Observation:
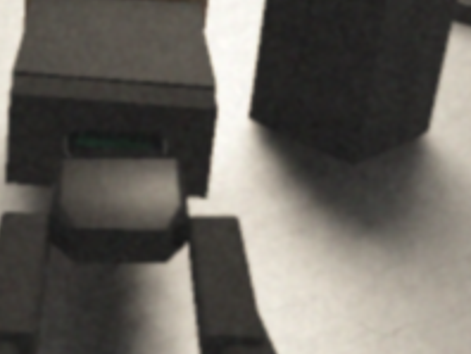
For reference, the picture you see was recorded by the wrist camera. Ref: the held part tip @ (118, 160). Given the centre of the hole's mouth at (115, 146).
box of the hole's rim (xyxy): [66, 129, 163, 163]
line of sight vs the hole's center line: 24.6°
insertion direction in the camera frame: [0.05, -0.40, 0.92]
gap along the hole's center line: 4 mm
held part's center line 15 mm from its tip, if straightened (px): (117, 199)
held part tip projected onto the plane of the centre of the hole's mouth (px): (118, 152)
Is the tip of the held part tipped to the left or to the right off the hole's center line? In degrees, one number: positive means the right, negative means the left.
-1.0
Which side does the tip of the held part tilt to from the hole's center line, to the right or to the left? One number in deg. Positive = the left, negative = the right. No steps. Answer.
1.0
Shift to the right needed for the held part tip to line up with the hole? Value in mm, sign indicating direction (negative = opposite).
-1
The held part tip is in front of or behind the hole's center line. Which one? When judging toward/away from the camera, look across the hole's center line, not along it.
behind
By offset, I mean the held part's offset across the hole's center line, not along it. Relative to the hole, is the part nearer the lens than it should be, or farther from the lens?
Farther
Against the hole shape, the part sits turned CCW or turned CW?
CCW
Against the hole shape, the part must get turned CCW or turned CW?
CW
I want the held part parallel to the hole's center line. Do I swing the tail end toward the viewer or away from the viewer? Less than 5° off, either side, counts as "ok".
ok
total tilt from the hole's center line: 1.1°
